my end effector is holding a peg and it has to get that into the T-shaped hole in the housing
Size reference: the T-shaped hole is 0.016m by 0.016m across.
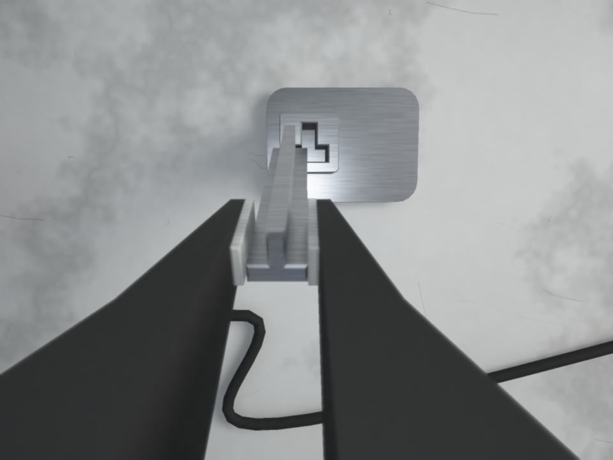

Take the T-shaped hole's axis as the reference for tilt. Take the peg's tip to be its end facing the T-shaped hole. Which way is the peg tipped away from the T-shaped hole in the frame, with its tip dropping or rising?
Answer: rising
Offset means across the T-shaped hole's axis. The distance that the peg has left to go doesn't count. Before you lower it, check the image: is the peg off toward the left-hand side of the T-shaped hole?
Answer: Yes
